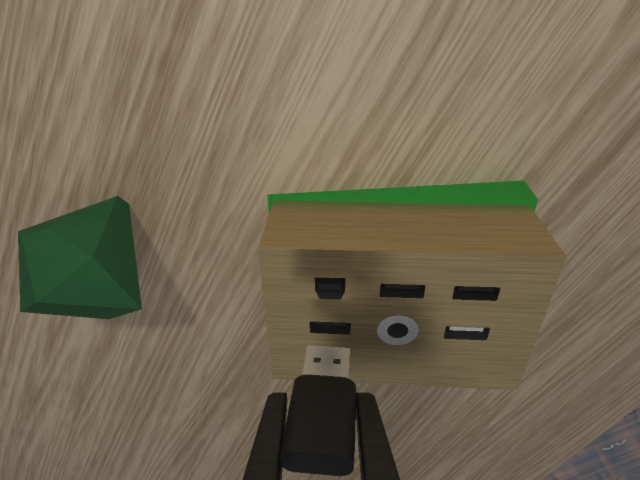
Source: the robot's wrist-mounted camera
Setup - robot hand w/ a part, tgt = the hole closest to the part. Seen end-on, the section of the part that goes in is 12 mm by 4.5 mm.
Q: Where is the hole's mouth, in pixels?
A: (330, 328)
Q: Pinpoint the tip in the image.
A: (328, 352)
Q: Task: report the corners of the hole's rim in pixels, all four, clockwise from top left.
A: (309, 321), (350, 322), (350, 334), (309, 333)
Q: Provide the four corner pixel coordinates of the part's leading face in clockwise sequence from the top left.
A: (307, 344), (350, 347), (349, 359), (307, 356)
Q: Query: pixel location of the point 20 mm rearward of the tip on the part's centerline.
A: (322, 410)
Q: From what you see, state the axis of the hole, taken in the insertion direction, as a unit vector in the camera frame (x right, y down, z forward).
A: [0.07, -0.54, 0.84]
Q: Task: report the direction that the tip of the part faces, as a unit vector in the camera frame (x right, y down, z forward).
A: [0.09, -0.47, 0.88]
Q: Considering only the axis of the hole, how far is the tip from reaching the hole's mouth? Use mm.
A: 9.4 mm
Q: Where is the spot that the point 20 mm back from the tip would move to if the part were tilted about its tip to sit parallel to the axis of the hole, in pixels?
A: (324, 415)
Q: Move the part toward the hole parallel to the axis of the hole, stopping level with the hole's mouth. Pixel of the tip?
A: (330, 328)
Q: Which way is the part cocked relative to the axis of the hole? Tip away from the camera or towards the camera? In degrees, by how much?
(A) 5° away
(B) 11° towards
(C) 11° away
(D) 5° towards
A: A
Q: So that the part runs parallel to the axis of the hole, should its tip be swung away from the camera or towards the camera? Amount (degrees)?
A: 5° towards
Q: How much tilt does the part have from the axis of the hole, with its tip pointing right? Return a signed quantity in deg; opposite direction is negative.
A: 1
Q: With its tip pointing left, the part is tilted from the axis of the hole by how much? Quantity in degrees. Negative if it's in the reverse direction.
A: -1
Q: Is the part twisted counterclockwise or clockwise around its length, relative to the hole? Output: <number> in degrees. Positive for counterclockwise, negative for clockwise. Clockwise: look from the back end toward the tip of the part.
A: -1
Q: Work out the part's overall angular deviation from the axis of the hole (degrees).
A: 5
